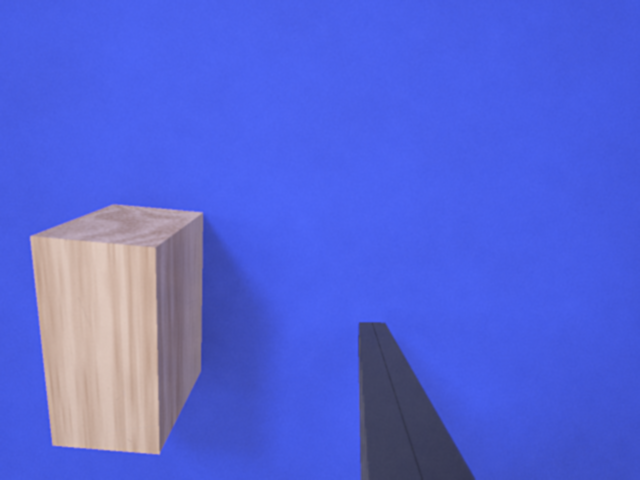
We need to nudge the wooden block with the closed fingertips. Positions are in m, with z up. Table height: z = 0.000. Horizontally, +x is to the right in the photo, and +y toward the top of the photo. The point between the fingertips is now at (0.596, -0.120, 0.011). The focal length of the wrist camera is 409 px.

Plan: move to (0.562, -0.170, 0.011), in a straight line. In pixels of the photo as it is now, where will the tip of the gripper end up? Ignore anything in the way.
(264, 462)

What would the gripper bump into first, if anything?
Nothing

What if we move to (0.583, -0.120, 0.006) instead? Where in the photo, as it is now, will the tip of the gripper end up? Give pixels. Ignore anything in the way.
(328, 321)

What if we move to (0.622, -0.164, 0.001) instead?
(438, 426)

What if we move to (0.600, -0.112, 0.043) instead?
(407, 365)

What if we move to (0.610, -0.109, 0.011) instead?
(420, 294)

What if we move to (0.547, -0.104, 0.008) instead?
(208, 273)

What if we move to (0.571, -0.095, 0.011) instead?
(286, 250)
